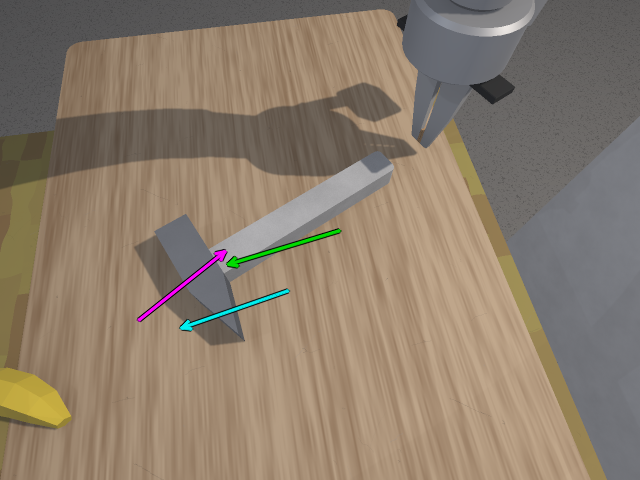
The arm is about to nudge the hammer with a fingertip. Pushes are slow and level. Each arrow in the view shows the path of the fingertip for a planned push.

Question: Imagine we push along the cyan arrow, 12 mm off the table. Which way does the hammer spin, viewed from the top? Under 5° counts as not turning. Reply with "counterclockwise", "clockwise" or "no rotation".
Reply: clockwise
